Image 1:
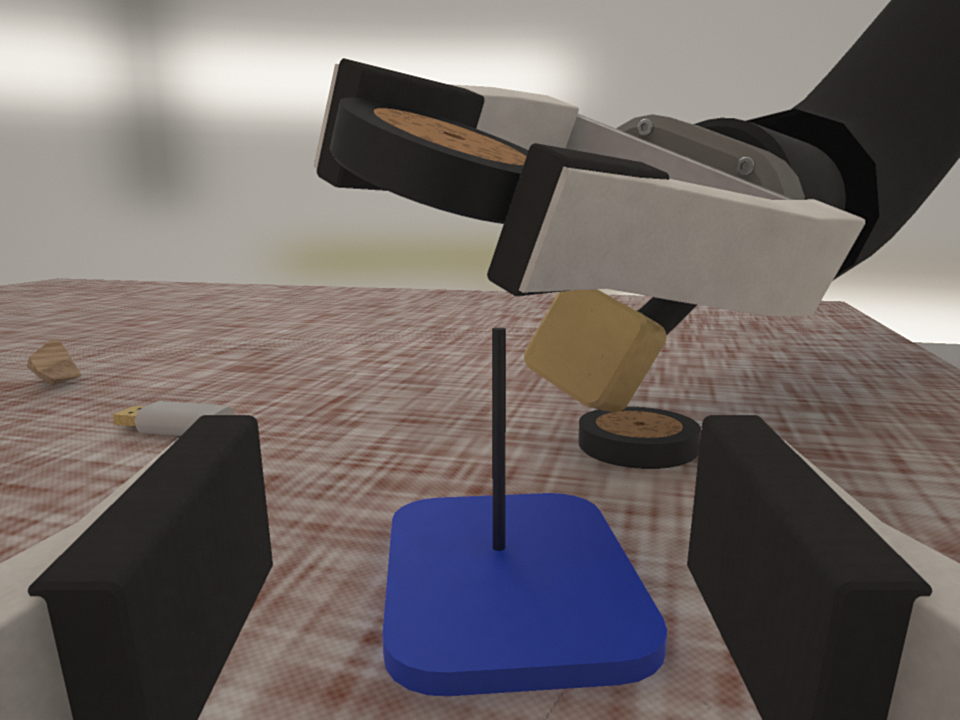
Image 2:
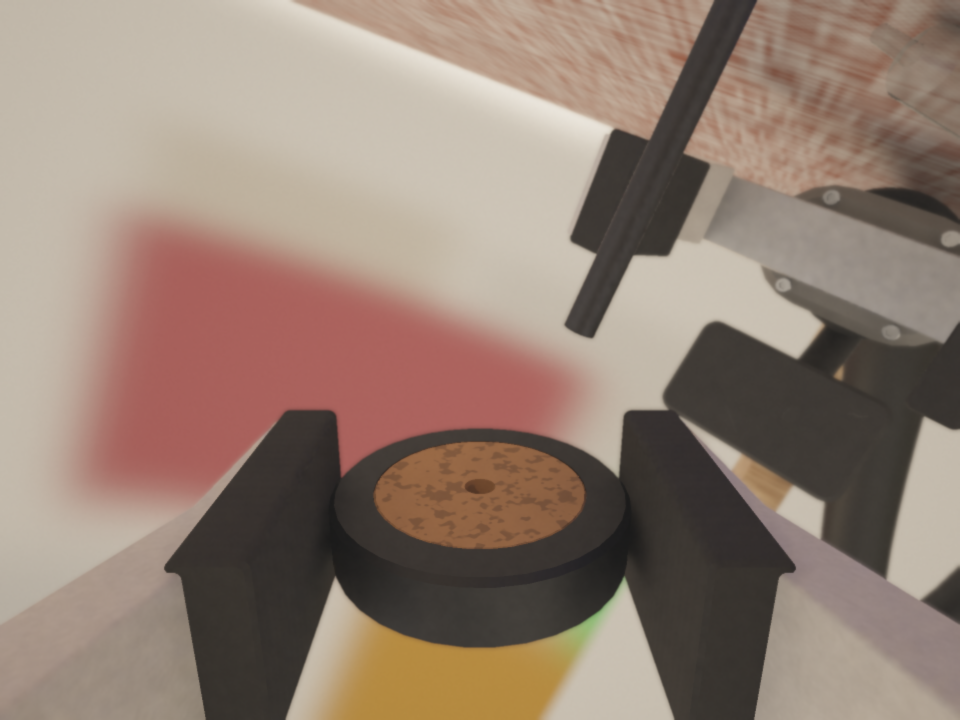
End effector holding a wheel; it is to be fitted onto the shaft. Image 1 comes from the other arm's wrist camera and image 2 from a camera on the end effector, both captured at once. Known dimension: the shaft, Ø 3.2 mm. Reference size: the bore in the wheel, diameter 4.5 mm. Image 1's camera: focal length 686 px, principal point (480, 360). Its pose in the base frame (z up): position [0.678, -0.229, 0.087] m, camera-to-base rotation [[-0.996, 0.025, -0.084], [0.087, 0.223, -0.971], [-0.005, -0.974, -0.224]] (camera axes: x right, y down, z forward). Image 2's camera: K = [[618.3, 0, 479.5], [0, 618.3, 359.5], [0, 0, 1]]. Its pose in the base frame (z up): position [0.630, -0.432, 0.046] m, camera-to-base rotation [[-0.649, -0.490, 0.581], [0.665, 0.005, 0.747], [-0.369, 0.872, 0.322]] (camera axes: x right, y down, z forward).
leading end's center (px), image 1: (440, 183)
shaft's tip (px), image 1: (499, 328)
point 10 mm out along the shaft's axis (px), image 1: (499, 284)
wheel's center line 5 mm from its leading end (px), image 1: (447, 157)
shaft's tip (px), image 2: (578, 331)
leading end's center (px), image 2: (479, 486)
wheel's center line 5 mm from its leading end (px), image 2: (479, 516)
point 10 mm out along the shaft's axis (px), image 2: (537, 418)
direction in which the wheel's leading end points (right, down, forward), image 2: [0.00, -0.95, -0.31]
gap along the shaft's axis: 31.5 mm
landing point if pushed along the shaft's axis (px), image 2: (570, 288)
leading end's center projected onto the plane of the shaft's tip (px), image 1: (443, 344)
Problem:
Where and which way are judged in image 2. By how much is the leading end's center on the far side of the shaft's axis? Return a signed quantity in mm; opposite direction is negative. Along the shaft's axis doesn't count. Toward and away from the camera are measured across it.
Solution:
20.6
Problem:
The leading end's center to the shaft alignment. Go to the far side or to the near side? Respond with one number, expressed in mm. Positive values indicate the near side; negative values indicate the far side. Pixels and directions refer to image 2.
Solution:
20.6
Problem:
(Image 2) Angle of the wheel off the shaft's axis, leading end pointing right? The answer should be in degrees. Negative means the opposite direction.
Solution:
-22
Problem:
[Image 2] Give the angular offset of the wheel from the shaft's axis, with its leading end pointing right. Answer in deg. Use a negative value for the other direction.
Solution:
-22
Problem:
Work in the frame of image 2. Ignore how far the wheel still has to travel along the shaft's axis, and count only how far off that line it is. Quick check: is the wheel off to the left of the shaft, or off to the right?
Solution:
It's off to the left.
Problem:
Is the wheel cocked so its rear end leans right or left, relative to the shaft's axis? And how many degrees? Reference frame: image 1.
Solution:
right, 18°
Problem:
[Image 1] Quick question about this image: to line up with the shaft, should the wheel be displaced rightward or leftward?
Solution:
It should be displaced rightward.
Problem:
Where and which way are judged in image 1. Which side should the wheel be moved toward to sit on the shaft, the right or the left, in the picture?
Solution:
right
